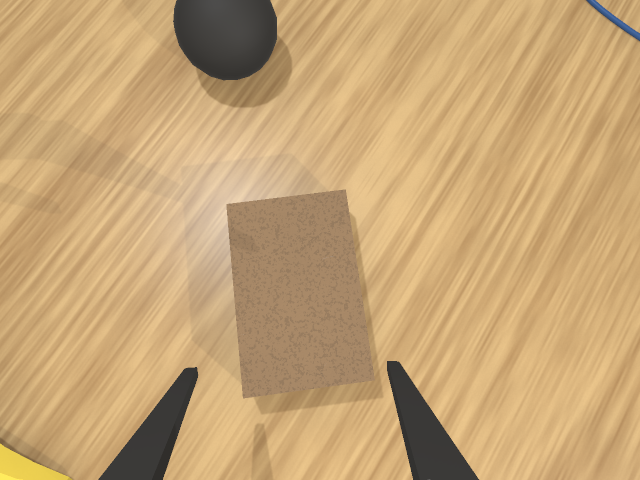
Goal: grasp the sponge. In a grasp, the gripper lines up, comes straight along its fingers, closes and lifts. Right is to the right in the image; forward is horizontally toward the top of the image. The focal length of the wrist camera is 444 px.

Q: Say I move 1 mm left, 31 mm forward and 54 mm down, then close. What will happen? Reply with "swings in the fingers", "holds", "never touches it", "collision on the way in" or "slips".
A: holds

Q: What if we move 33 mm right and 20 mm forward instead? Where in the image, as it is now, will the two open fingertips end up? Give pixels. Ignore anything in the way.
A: (287, 316) and (471, 310)

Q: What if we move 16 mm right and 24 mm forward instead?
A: (241, 305) and (424, 299)
